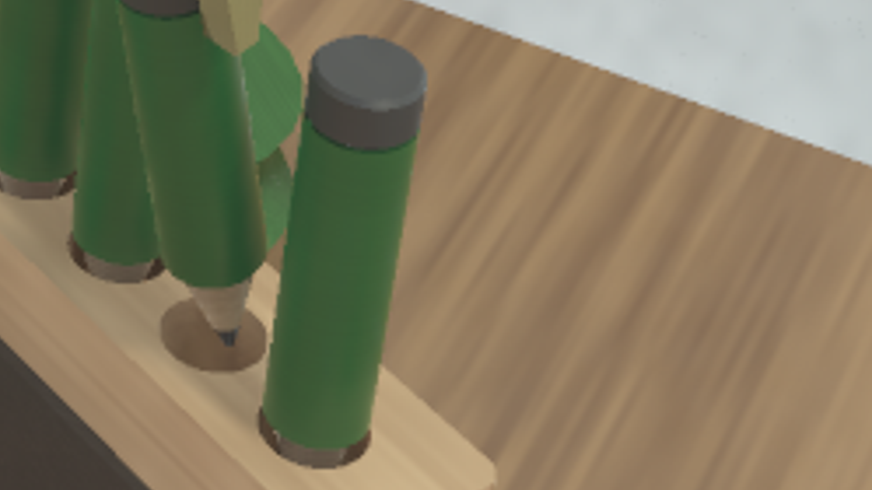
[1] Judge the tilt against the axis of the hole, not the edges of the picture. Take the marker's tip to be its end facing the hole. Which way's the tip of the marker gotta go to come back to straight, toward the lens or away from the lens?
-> Toward
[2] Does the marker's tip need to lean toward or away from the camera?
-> It needs to lean toward the camera.
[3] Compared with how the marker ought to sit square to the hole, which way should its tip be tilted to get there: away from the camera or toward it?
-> Toward it
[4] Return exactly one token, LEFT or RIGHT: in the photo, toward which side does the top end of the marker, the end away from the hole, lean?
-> LEFT
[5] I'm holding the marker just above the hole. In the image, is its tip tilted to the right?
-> Yes
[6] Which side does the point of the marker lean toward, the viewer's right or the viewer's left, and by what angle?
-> The viewer's right, 10.8°
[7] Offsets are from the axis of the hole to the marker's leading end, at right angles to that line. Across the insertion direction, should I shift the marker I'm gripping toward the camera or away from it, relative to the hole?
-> I should shift it away from the camera.
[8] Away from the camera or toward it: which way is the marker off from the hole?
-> toward
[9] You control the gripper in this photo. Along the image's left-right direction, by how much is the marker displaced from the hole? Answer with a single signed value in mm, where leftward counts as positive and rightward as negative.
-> -3 mm
